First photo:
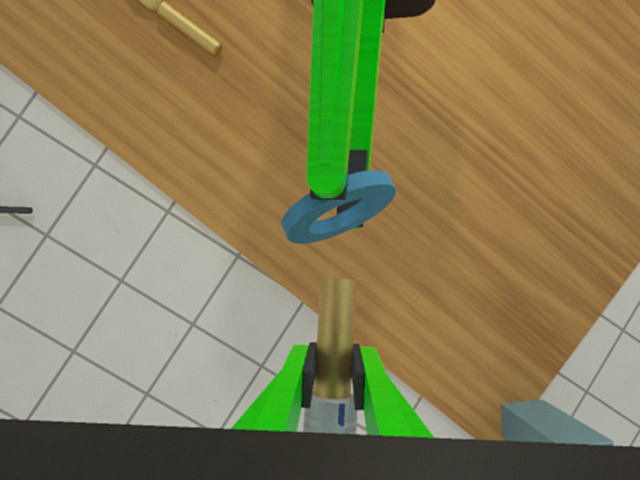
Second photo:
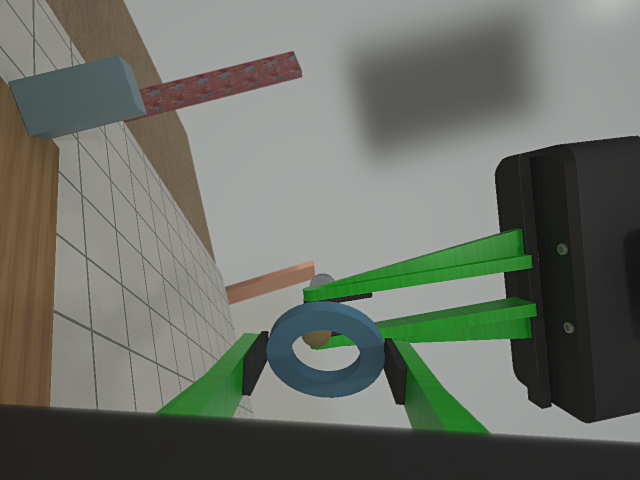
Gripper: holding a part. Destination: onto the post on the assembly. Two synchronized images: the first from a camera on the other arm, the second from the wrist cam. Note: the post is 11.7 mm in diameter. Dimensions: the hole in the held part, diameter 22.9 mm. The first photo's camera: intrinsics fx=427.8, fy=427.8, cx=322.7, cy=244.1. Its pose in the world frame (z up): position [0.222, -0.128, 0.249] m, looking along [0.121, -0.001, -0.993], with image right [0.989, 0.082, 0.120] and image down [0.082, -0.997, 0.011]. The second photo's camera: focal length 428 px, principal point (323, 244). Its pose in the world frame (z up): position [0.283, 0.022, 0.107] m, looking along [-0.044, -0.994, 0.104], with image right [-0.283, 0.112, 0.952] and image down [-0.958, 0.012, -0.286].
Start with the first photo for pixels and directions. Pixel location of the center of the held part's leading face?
(342, 216)

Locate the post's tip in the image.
(338, 279)

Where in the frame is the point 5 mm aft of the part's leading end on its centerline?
(336, 203)

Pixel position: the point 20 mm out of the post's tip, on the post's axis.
(342, 219)

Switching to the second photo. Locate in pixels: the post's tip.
(316, 332)

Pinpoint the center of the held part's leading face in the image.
(326, 346)

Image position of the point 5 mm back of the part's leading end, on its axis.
(325, 357)

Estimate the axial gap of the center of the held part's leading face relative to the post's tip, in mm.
20.0 mm

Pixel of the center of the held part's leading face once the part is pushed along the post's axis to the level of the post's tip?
(326, 331)

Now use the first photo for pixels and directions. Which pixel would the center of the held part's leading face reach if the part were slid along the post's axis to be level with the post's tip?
(338, 278)

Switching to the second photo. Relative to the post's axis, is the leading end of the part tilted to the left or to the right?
right

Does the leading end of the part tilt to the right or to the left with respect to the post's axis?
right

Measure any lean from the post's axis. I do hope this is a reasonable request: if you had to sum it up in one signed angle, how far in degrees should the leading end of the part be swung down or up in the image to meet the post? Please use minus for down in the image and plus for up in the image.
-27°

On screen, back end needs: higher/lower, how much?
Higher, 27°

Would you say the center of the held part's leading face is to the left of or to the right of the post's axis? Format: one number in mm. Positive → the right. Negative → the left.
4.1

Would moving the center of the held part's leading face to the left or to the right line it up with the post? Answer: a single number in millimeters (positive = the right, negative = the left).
-4.1

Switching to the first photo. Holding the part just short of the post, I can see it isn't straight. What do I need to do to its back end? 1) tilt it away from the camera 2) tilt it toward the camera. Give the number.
2

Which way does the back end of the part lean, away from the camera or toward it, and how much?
Away from the camera, 7 degrees.
